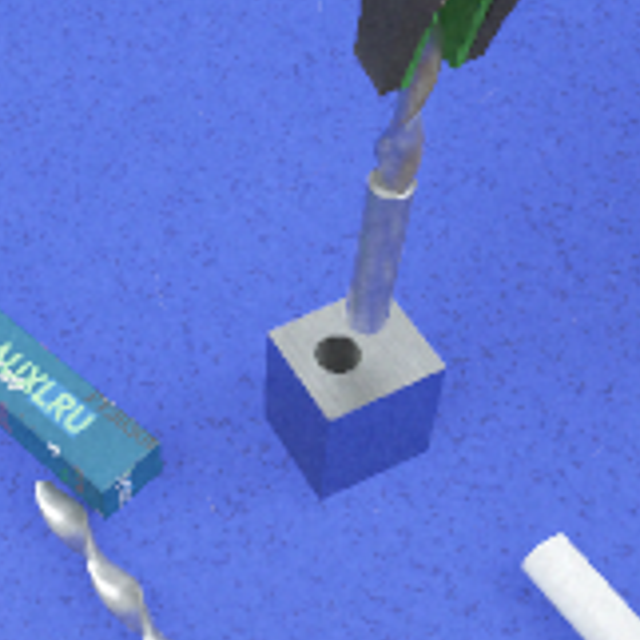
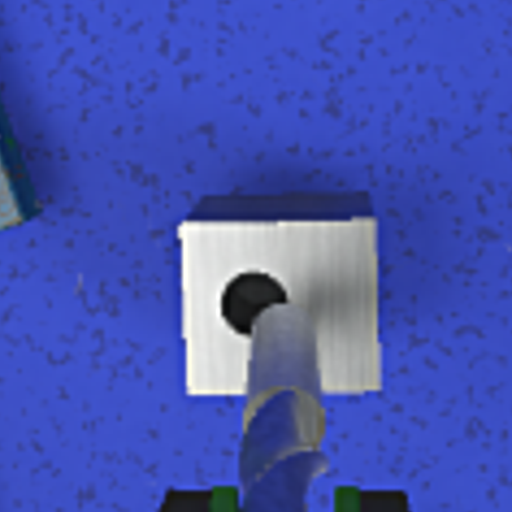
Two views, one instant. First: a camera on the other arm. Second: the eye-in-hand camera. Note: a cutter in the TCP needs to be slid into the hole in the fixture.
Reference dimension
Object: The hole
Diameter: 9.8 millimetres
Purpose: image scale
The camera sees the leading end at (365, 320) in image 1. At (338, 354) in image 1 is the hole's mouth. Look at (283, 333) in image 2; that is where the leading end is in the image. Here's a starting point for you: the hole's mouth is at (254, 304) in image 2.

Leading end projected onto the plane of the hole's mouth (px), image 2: (286, 316)
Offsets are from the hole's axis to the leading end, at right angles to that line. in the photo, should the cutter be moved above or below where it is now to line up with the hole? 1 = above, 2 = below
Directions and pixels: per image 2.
1
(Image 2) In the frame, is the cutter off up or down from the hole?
down
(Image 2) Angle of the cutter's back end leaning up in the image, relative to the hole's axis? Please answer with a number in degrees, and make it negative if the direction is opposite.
0
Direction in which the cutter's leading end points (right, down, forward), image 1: [0.05, 0.58, 0.82]
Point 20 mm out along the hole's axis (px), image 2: (245, 336)
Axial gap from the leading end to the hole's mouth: 11.1 mm
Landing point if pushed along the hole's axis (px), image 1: (361, 351)
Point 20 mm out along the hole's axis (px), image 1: (344, 296)
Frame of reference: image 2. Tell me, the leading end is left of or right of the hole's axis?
Right
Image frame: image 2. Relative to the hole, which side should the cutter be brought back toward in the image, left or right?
Left
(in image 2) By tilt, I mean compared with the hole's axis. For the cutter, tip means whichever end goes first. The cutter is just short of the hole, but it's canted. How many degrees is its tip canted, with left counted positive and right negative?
+2°
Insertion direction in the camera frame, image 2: [0.03, 0.01, 1.00]
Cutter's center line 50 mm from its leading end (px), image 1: (398, 149)
